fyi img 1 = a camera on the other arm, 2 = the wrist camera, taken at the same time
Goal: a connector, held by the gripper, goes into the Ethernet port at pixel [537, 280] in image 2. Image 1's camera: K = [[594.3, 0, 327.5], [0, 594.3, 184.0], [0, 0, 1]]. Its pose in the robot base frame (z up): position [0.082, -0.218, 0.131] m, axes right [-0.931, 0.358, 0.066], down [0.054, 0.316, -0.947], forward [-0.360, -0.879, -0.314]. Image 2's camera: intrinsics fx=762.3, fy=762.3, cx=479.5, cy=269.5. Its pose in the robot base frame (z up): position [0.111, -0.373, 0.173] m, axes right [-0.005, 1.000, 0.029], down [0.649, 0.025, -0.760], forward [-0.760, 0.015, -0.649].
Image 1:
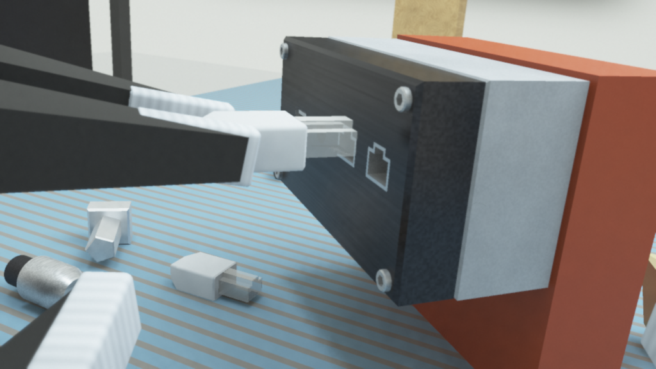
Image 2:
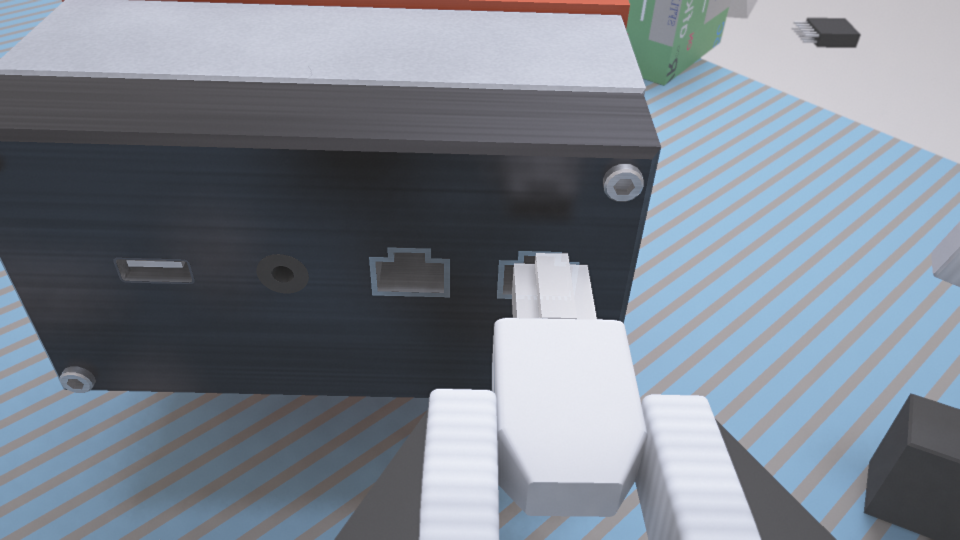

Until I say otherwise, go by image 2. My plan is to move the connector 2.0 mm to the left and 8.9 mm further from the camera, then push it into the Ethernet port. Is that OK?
Yes. It's already straight, so go ahead.
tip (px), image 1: [348, 138]
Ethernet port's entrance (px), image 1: [377, 168]
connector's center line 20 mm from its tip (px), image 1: [276, 140]
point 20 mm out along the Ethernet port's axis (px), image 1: [310, 171]
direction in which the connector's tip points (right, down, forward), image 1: [0.93, -0.05, 0.37]
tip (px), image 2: [548, 279]
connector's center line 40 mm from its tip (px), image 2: [572, 495]
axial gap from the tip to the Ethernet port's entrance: 10.0 mm
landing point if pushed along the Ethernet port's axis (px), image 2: [545, 240]
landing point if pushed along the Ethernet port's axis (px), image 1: [381, 137]
